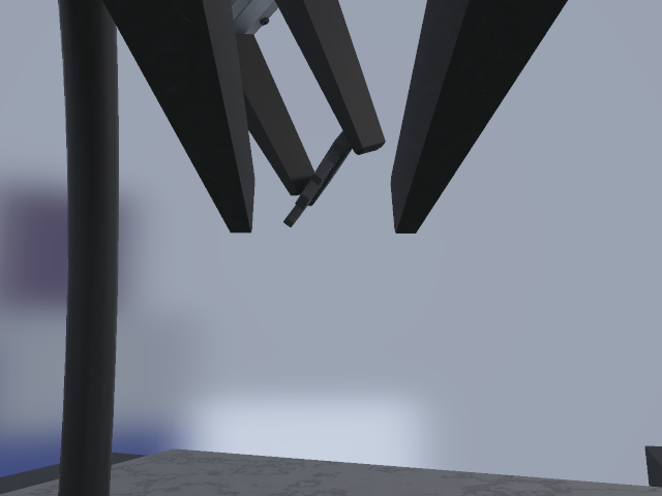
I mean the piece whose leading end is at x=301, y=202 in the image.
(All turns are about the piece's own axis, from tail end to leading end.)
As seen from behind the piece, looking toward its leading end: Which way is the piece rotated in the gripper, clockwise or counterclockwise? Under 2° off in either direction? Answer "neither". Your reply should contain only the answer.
Clockwise
